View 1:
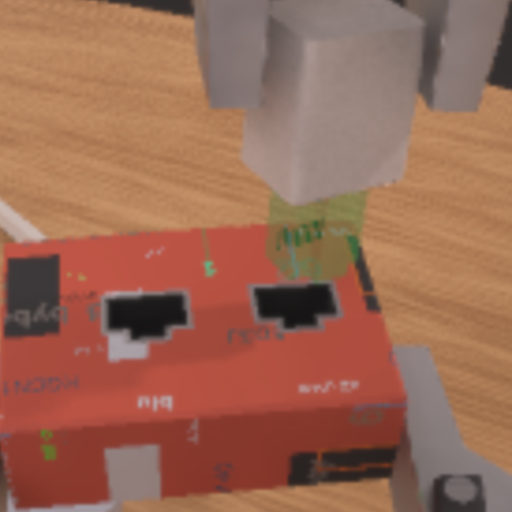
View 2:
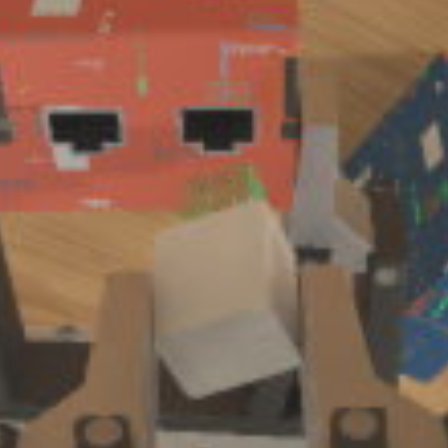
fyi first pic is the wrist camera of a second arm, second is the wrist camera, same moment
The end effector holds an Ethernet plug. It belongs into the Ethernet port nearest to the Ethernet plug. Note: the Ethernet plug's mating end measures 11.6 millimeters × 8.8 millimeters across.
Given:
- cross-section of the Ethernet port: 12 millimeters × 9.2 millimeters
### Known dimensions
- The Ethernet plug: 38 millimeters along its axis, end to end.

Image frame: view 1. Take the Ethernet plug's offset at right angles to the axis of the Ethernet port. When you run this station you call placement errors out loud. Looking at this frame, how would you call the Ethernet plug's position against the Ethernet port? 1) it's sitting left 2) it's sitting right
2
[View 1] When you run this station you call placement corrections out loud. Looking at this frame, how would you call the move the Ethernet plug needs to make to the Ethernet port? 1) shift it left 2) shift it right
1
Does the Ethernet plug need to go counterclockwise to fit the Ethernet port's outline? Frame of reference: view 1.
No
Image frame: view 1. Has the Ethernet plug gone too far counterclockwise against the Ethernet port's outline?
Yes
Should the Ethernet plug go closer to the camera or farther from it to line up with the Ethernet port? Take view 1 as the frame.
Farther
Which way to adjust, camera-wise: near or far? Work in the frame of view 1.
Far.
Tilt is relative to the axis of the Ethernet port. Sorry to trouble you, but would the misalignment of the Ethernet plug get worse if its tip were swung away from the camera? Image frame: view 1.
No
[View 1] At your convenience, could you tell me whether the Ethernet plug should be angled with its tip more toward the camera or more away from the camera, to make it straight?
Away
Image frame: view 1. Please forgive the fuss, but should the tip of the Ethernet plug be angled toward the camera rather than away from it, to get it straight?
No
